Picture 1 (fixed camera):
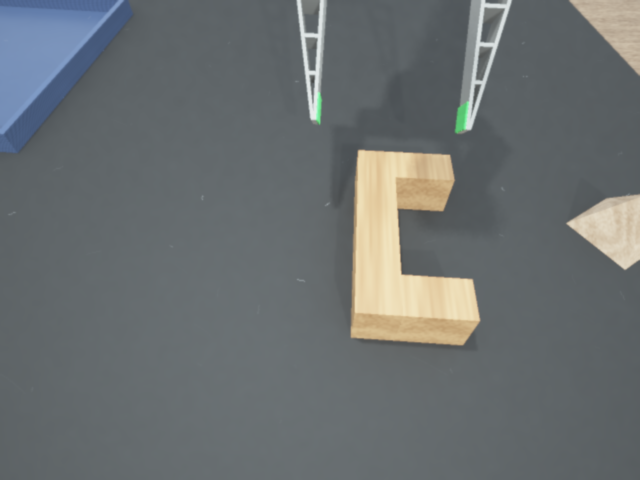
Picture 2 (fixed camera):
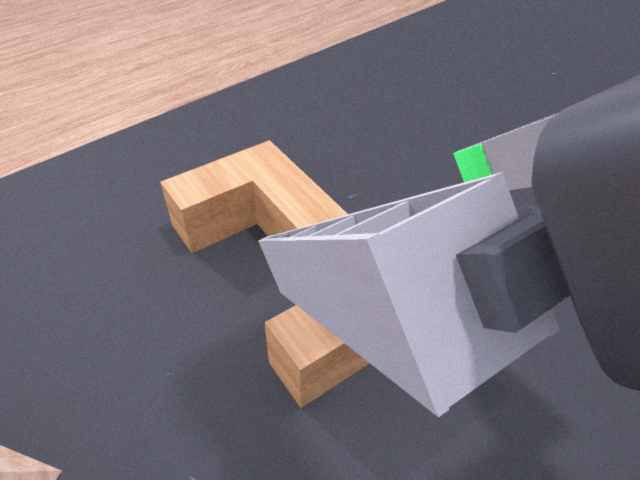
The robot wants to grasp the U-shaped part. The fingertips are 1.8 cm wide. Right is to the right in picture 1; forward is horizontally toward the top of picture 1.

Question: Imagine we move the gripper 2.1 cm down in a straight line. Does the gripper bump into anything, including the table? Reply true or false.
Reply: false
